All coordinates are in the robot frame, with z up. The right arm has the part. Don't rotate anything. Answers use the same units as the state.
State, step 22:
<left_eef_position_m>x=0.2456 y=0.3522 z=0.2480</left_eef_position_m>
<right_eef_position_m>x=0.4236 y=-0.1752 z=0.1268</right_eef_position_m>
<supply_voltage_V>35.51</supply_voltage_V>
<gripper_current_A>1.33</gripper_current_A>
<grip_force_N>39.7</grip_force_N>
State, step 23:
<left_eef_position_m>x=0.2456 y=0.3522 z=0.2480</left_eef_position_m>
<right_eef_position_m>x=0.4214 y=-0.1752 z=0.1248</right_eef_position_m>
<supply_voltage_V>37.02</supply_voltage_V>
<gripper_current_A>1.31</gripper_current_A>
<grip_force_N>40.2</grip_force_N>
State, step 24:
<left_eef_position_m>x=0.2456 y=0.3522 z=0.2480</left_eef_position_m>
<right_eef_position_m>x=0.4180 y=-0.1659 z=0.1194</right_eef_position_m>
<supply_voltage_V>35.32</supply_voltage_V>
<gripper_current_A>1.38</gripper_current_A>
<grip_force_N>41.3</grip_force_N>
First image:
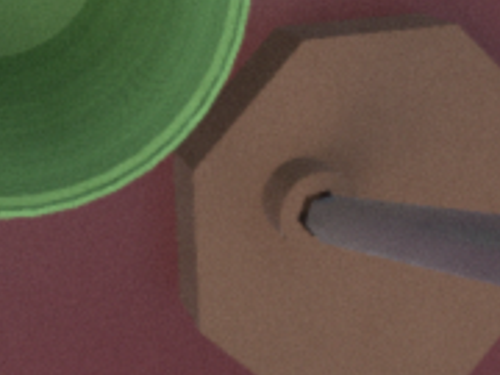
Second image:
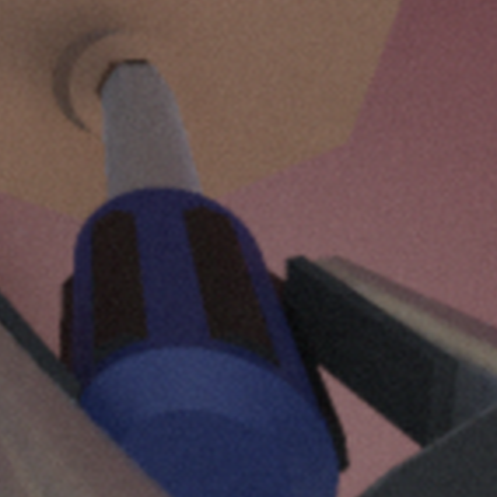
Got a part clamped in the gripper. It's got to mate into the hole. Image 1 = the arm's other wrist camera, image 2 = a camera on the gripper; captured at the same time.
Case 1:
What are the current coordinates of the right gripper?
x=0.4180 y=-0.1659 z=0.1194

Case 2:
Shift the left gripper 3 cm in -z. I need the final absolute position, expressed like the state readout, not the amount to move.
x=0.2456 y=0.3522 z=0.2180
